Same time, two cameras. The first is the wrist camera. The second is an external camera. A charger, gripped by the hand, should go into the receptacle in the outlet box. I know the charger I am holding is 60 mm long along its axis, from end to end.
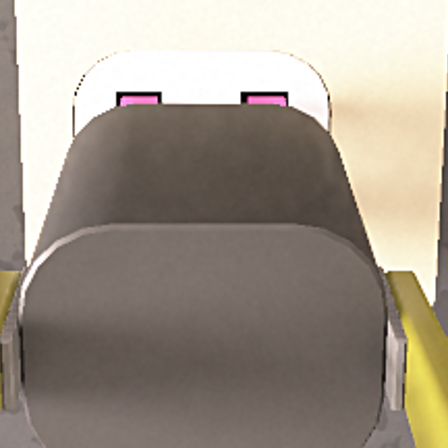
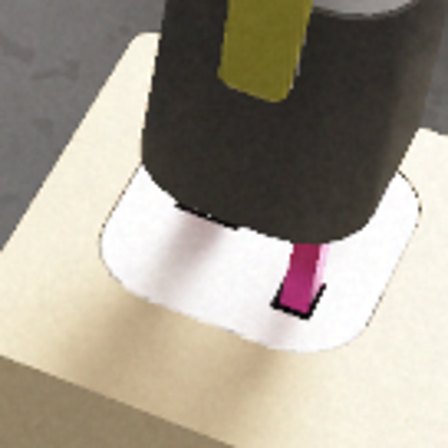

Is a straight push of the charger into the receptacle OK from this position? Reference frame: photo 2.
Yes. It's lined up and straight, so push it straight in.
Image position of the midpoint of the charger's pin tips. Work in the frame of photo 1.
x=203, y=158
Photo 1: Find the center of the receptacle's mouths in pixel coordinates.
x=201, y=159
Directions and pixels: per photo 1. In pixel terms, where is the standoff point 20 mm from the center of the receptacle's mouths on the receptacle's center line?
x=201, y=209
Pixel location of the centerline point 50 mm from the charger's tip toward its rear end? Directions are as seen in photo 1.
x=203, y=311
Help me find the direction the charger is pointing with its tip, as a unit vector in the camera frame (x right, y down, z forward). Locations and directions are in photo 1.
[0.00, -0.22, 0.97]
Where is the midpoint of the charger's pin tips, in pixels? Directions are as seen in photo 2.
x=262, y=225
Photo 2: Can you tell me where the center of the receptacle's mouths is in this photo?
x=260, y=224
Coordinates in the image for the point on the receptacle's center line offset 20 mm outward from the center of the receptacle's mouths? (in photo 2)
x=282, y=122
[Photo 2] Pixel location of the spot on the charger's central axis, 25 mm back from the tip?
x=289, y=97
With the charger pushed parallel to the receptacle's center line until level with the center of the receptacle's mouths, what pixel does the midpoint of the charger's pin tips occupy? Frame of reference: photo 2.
x=262, y=226
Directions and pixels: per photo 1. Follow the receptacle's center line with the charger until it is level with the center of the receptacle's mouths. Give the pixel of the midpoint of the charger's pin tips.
x=203, y=157
